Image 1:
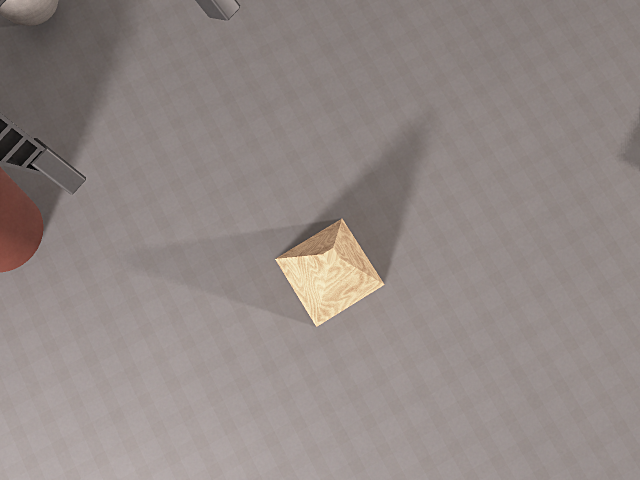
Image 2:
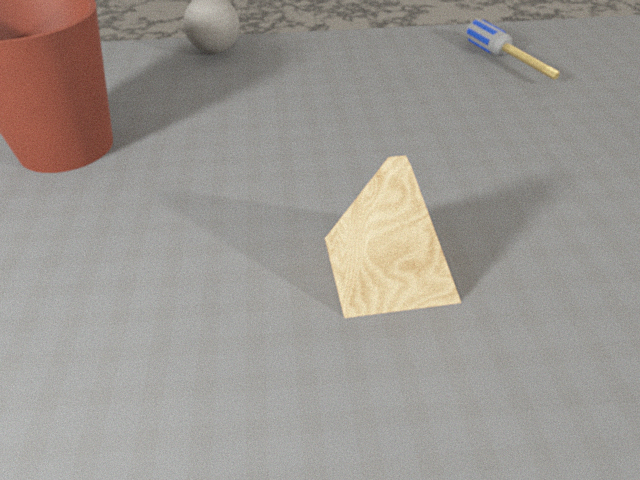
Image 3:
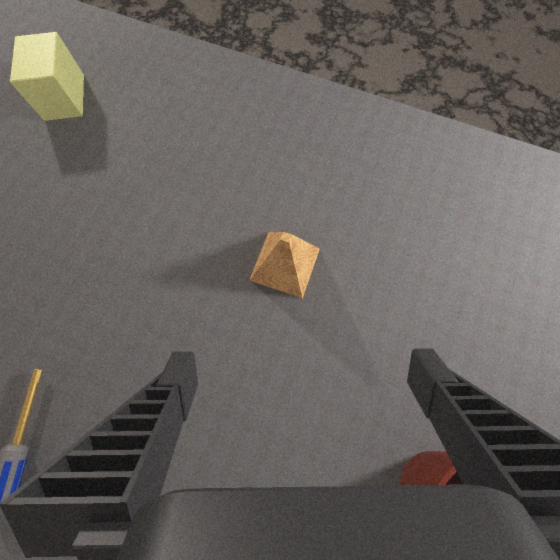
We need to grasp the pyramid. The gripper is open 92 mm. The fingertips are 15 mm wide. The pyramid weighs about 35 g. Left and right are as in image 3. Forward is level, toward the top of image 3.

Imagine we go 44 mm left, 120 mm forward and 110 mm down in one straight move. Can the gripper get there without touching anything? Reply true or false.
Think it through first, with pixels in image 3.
Path of the gripper's tip: [302, 367] to [240, 230]
Height above the table: 140 mm to 30 mm
After 151 mm, a finger hits the pyramid at [301, 239].
Answer: false
